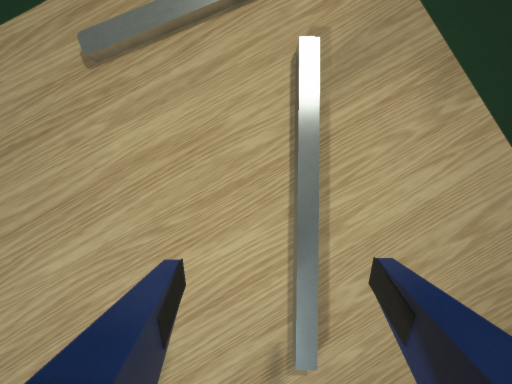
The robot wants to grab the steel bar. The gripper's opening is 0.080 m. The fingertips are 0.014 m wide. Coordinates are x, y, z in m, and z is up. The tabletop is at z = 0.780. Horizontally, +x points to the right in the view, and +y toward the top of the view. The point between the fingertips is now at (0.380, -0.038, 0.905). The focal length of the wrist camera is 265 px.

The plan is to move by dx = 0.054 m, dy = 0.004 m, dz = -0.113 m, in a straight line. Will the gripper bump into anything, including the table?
No

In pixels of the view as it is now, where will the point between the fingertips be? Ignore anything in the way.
(328, 233)

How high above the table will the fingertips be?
0.012 m

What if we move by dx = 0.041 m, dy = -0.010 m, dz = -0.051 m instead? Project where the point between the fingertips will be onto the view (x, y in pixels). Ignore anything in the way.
(336, 266)

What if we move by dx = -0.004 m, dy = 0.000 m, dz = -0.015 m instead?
(266, 263)

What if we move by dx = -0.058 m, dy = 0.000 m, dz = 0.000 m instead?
(142, 271)
